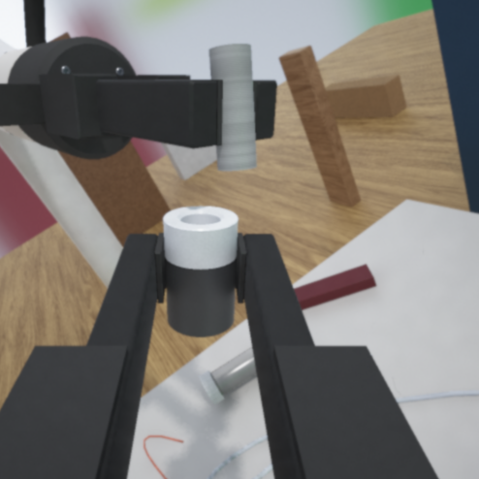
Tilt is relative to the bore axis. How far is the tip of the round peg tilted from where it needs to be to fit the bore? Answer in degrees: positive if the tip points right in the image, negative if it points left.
+5°
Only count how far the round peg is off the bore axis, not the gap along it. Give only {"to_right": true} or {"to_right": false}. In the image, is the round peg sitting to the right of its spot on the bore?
{"to_right": true}
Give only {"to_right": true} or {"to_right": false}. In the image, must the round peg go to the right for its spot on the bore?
{"to_right": false}
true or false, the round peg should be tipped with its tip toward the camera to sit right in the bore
false
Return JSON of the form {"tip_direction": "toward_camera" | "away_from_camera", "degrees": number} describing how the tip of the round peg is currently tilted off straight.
{"tip_direction": "toward_camera", "degrees": 5}
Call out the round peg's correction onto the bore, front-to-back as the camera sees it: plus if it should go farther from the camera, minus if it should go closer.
-10 mm
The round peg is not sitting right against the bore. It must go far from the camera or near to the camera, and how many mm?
Near to the camera, by 10 mm.
